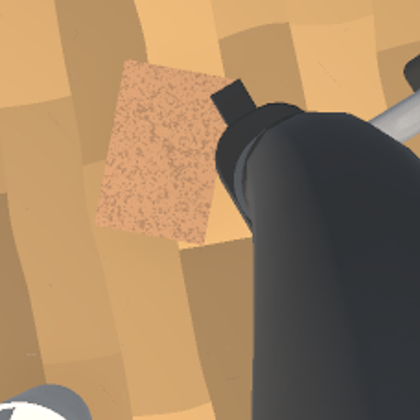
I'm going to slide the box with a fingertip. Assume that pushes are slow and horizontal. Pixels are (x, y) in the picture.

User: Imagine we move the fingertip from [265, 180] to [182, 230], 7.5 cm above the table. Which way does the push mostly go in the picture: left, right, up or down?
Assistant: left

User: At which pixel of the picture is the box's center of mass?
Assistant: [169, 155]

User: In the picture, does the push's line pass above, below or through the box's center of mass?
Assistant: Below it

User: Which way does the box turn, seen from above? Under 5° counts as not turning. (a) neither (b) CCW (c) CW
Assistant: c
